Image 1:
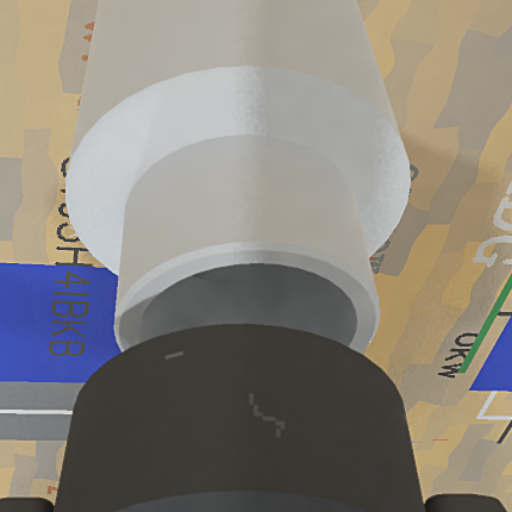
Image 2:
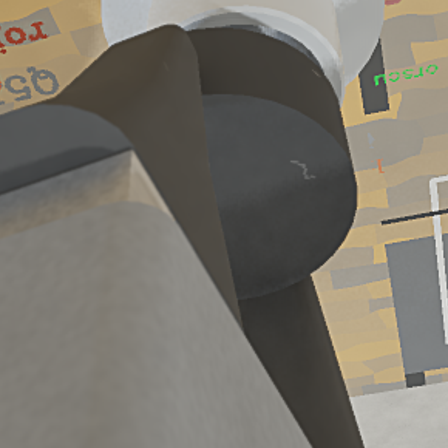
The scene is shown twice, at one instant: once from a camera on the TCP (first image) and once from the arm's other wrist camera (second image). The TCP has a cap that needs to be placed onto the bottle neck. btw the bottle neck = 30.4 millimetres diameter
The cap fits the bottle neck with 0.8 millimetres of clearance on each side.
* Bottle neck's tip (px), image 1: (248, 332)
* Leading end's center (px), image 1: (239, 426)
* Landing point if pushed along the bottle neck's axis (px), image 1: (235, 349)
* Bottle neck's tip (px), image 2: (242, 93)

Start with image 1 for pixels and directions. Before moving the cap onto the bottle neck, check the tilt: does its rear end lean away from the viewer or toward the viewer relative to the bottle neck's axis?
Toward

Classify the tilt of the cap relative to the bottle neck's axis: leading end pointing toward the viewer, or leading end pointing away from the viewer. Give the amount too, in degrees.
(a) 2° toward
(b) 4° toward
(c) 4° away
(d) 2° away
c
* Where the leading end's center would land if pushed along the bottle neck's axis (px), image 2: (217, 92)
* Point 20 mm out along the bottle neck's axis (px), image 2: (242, 189)
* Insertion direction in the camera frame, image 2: [0.04, -0.62, 0.78]
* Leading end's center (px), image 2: (216, 132)
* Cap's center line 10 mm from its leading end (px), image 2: (218, 179)
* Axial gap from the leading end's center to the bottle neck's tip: 9.0 mm

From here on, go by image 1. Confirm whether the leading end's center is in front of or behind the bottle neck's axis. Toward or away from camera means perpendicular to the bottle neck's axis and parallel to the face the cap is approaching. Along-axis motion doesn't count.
Behind
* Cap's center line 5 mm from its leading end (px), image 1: (239, 474)

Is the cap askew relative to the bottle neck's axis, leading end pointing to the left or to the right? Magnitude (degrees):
2° right

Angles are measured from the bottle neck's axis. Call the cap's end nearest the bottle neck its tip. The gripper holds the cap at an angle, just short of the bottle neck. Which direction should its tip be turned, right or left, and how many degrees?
Left, 2 degrees
